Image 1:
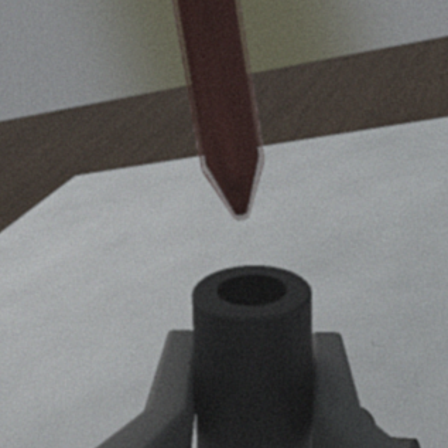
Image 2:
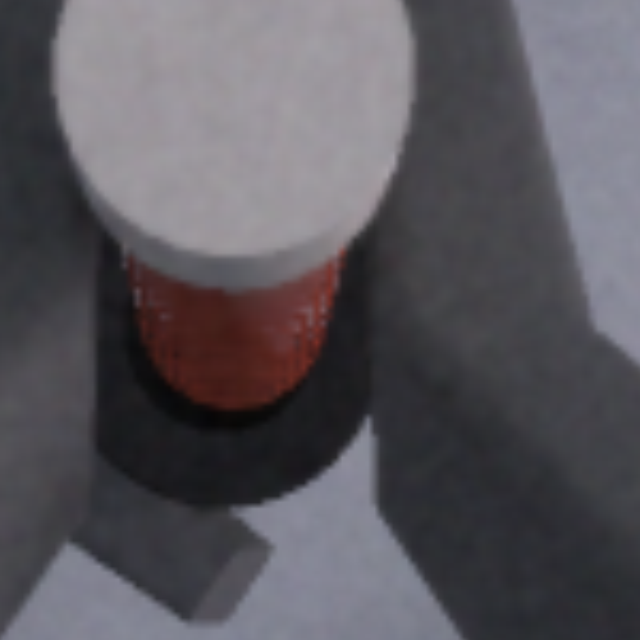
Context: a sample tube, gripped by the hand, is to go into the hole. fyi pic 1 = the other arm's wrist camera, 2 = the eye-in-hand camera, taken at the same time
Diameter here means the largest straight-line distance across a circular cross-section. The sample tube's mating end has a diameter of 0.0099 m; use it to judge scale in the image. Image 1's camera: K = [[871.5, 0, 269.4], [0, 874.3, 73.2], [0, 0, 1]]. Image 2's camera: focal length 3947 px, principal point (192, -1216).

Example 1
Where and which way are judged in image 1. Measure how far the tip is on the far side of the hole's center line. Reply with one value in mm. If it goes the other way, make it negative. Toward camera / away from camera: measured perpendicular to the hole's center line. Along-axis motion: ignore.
0

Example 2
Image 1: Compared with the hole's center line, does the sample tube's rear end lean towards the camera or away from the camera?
Towards

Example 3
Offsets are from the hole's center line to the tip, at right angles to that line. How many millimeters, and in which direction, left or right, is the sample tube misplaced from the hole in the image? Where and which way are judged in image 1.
1 mm, left

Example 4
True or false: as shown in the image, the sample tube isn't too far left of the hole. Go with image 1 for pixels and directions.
False

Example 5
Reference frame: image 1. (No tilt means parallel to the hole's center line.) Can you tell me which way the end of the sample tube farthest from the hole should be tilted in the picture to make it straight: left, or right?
Right

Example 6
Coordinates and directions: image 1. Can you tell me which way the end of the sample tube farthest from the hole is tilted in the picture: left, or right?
Left
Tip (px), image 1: (241, 217)
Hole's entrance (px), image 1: (251, 289)
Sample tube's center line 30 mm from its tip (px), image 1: (211, 30)
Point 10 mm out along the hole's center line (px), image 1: (250, 230)
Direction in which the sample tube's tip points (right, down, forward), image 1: [0.14, 0.96, 0.26]
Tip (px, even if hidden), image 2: (233, 322)
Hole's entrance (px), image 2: (220, 327)
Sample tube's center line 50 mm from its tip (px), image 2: (233, 216)
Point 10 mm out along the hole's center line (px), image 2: (213, 337)
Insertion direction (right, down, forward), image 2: [0.05, 0.32, 0.95]
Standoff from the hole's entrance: 12 mm
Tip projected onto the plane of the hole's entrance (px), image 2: (241, 310)
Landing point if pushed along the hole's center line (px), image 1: (243, 288)

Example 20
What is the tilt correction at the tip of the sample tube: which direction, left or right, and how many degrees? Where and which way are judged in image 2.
Right, 2.2°

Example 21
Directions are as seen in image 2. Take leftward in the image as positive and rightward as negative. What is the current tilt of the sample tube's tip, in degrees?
2.2°

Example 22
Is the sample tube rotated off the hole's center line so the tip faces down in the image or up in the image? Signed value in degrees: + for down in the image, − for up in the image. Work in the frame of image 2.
7.7

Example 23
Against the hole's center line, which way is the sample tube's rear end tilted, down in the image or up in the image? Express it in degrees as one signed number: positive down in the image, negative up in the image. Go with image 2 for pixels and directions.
-7.7

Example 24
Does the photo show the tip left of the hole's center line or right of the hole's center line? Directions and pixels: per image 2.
Right
